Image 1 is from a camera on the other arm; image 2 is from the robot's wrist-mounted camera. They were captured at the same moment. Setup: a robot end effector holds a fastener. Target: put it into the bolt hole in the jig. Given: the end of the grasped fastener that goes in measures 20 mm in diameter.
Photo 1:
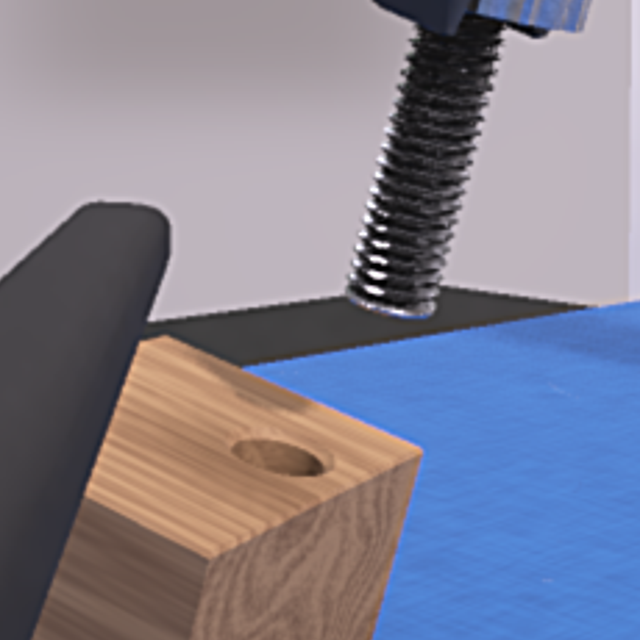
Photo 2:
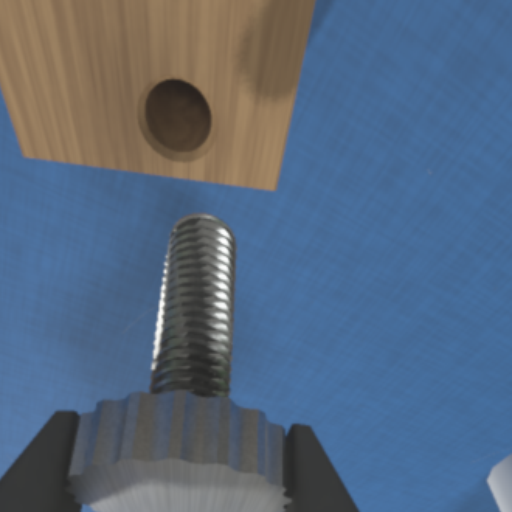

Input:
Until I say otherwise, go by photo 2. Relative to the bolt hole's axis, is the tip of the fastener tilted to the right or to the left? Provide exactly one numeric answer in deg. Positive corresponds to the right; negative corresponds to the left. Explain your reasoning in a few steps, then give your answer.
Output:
Tip at (203, 241)
50 mm back along its center line: (190, 387)
If it were straight, that would be at (190, 387)
The difference has a component of 0.0 px to the left
At about 4.12 px/mm, that's 0.0 / 4.12 = 0.0 mm
Its rear end leans asin(0.0 / 50) = 0° that way
=> 0
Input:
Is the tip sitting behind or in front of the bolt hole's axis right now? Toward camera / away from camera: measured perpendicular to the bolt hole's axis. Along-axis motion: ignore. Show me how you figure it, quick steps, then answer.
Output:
Photo 2: tip at (203, 241), bolt hole at (178, 122)
Photo 1: tip at (388, 303), bolt hole at (280, 450)
Let g be the gap along the axis, d the offset away from photo 2's camera, and s the offset to the right in photo 2
s ≈ 11.3 mm
In photo 2 it looks 25.7 mm out along the axis: 0.5 g + 0.86 d - 0.06 s = 25.7
In photo 1 it looks 34.8 mm out along the axis: 0.93 g - 0.2 d + 0.32 s = 34.8
Solving: g = 35.7 mm, d = 9.9 mm
=> behind
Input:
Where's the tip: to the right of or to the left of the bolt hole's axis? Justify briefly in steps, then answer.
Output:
Tip at (203, 241), bolt hole at (178, 122)
Gap along the axis ≈ 35.9 mm
Pushed straight in, it lands at (210, 162)
Its miss has a component of 36.9 px to the right
Scale that way ≈ 3.27 px/mm
Offset = 36.9 / 3.27 = 11.3 mm
=> right
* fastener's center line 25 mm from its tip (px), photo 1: (417, 190)
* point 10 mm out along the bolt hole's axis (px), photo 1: (291, 407)
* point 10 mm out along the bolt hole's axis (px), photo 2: (175, 142)
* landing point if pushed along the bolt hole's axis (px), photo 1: (346, 459)
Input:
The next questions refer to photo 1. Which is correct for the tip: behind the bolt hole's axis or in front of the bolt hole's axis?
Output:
behind
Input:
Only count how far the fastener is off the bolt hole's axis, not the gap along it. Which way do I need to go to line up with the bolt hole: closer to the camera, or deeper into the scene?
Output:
Closer to the camera.
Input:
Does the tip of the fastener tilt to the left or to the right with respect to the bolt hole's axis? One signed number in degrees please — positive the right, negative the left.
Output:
0
